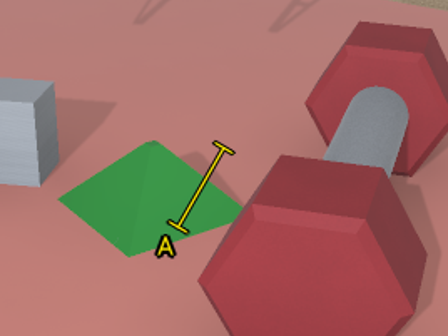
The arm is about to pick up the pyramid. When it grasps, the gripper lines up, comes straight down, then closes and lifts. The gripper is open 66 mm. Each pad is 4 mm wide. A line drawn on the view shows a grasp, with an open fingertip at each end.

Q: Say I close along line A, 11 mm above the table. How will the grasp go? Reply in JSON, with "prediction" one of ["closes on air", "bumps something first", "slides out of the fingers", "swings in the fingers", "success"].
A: {"prediction": "slides out of the fingers"}
